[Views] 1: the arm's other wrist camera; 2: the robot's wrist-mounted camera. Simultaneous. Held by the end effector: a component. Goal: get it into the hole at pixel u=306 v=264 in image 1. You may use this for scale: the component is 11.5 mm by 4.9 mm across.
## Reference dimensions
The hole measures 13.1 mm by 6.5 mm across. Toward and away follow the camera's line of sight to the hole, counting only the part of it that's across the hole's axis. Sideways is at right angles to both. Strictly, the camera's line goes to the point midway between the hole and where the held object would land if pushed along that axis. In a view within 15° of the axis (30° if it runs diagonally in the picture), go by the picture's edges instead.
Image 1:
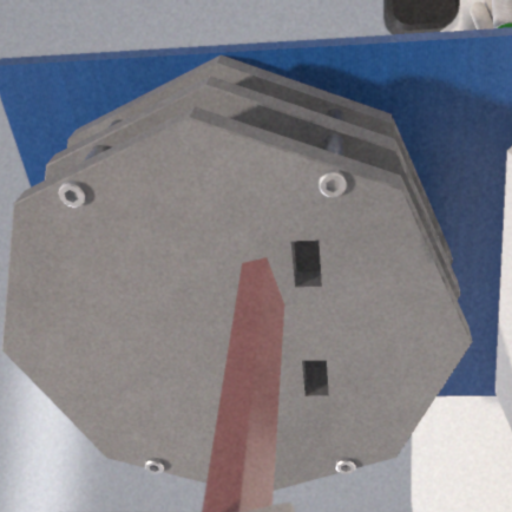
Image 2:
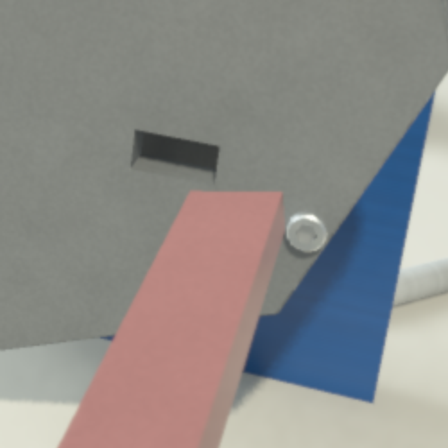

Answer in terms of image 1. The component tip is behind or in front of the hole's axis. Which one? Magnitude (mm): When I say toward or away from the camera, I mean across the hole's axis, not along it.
12.1 mm in front
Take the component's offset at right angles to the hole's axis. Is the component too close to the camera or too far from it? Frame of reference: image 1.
Too close
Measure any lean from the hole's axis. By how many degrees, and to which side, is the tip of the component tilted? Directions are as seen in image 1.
2° to the left
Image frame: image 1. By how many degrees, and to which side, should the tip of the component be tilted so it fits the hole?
2° to the right
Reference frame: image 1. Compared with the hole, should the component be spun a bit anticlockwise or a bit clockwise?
clockwise
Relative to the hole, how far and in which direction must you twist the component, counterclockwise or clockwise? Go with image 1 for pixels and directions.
Twist it 12° clockwise.
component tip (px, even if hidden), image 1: [263, 282]
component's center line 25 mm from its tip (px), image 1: [254, 372]
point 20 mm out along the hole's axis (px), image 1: [302, 317]
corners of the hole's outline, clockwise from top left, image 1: [290, 241], [319, 240], [321, 286], [295, 287]
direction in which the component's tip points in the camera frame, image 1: [0.02, -0.58, 0.81]
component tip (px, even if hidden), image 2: [237, 208]
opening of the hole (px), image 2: [174, 157]
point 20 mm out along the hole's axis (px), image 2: [140, 211]
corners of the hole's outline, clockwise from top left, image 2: [134, 129], [219, 146], [214, 186], [130, 169]
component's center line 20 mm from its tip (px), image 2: [204, 289]
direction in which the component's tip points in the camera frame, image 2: [0.25, -0.30, 0.92]
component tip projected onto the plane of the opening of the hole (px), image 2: [268, 136]
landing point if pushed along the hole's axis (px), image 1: [275, 215]
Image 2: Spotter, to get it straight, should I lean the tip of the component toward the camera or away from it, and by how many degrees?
Away from the camera, 2°
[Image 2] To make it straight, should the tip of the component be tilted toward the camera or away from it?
The tip should be tilted 2° away from the camera.
